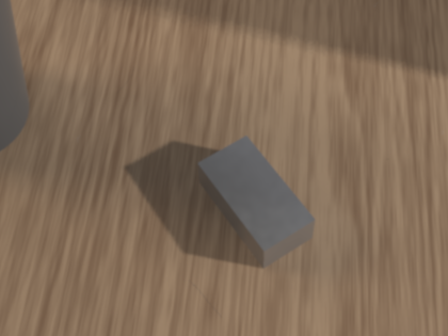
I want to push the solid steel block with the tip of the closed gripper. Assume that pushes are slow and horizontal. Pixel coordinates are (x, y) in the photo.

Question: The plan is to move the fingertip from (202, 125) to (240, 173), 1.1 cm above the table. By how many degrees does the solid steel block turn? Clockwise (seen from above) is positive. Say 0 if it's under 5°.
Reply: 0
